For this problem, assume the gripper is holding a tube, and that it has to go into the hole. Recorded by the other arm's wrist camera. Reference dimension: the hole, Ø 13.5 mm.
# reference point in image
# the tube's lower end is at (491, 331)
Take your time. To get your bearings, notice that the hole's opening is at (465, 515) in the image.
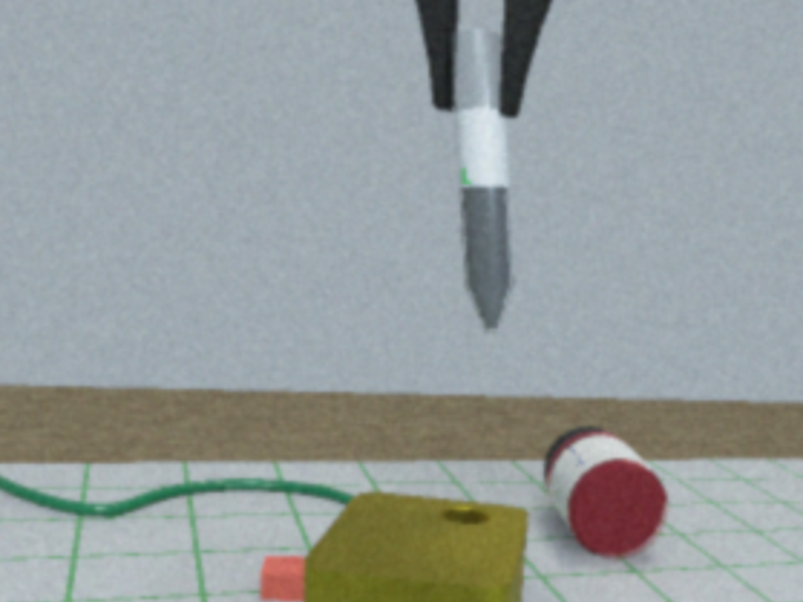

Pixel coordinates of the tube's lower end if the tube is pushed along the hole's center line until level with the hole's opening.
(480, 504)
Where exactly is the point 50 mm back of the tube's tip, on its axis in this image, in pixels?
(481, 128)
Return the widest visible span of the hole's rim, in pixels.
49 px
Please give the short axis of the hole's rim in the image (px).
15 px
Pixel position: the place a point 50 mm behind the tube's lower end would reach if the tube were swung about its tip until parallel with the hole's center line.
(504, 125)
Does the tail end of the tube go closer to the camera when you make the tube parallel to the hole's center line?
yes
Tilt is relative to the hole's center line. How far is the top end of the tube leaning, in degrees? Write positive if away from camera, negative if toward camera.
+10°
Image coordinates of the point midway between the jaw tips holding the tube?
(475, 113)
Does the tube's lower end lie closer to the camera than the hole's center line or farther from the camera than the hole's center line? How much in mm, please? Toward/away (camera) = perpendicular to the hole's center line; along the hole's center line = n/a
Hard to tell from this view: somewhere between 9.0 mm farther and 20.0 mm farther. A closer look or another angle would help.
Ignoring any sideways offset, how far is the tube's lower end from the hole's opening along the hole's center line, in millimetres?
48.5 mm
